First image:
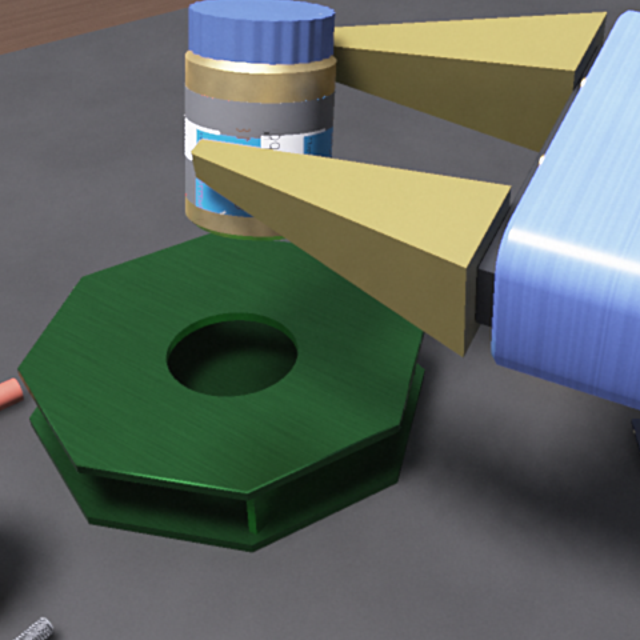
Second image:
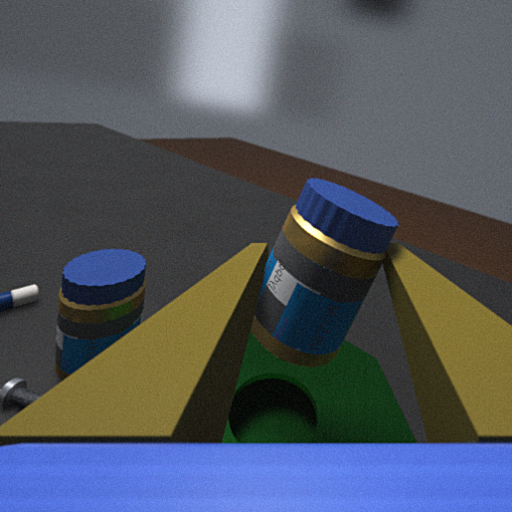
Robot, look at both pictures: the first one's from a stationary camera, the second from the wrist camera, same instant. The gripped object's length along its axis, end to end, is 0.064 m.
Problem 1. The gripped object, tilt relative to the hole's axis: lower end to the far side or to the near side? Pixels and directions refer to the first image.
near side
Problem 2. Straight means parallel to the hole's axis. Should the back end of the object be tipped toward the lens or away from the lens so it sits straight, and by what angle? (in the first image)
Toward the lens, 13°
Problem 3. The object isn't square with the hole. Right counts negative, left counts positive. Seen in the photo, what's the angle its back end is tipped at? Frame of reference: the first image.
-5°
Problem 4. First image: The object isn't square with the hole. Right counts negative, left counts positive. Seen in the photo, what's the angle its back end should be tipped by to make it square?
5°
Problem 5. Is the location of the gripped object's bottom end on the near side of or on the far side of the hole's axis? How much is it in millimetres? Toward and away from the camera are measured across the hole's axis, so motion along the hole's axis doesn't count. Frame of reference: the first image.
7.1 mm to the near side
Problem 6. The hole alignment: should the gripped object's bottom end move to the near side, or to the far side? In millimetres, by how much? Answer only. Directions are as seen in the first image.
7.1 mm to the far side
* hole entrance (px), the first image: (232, 352)
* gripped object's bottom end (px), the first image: (257, 218)
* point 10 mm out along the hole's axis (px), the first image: (230, 330)
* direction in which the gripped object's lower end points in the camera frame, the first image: [-0.04, 0.92, 0.38]
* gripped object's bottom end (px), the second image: (291, 328)
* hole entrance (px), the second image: (274, 410)
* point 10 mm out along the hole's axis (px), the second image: (277, 393)
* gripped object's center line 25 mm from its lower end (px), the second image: (314, 279)
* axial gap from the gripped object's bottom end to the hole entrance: 58.9 mm
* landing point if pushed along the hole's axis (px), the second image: (270, 437)
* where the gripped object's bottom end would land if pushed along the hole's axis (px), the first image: (267, 362)
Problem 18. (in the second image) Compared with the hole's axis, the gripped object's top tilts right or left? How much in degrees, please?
14 degrees right
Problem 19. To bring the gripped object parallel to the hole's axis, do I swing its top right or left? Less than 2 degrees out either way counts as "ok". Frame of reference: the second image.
left
